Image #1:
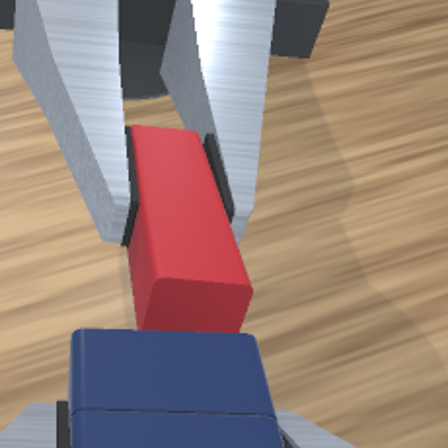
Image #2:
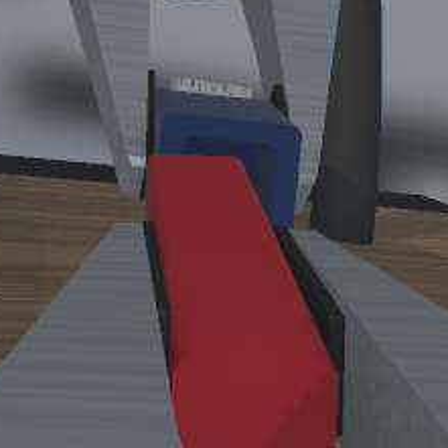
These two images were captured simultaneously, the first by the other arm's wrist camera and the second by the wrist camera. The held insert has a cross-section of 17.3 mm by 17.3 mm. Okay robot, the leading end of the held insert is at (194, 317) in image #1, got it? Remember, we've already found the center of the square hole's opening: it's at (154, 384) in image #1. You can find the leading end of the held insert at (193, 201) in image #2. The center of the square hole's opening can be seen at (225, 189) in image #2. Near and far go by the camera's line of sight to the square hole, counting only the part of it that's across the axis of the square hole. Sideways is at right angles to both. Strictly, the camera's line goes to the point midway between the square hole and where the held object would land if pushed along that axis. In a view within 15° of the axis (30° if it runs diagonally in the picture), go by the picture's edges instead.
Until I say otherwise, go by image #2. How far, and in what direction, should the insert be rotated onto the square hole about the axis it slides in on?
5 degrees clockwise

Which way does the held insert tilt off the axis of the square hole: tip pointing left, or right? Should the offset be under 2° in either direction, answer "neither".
Right

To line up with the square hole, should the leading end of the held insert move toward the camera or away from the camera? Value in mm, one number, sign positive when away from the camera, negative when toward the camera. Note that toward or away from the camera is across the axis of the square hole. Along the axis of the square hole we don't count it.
5.1

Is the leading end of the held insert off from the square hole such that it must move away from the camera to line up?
Yes

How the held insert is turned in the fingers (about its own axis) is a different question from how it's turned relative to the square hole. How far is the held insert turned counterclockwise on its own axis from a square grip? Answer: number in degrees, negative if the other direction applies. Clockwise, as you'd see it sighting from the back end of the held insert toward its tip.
1

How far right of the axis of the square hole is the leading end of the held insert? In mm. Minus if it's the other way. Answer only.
-6.5

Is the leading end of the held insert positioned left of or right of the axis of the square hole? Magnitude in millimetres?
Left, 6.5 mm

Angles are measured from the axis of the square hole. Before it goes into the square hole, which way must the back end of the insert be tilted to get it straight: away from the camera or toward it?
The back end must be tilted 6° toward the camera.

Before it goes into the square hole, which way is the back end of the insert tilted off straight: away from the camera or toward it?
The back end is tilted 6° away from the camera.
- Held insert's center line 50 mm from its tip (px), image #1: (158, 163)
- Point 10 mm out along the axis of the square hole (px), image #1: (148, 332)
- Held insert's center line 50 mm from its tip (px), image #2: (248, 421)
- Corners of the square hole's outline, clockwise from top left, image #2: (185, 139), (274, 149), (265, 240), (175, 230)
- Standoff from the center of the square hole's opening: 12.4 mm
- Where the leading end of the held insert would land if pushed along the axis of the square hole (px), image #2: (185, 179)
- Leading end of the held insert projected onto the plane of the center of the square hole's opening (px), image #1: (205, 381)
